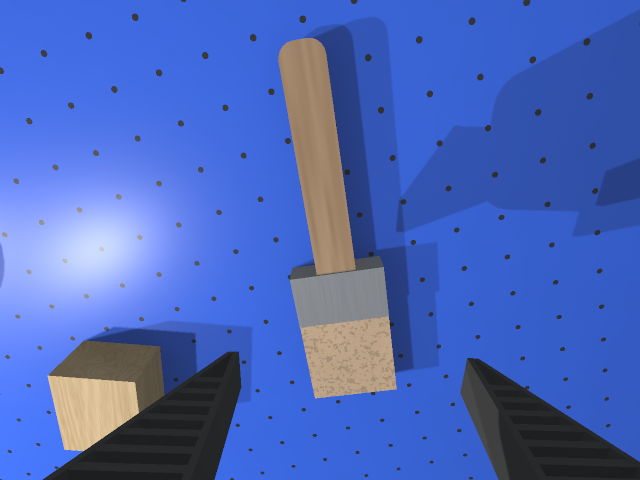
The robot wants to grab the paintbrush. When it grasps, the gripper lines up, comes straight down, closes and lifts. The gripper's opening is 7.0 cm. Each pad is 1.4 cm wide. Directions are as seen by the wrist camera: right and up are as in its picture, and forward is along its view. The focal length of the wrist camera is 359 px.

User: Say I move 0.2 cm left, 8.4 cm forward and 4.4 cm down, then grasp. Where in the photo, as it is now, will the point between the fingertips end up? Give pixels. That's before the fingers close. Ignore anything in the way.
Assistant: [334, 396]

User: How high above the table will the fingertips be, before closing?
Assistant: 0.6 cm

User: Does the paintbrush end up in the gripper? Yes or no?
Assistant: No
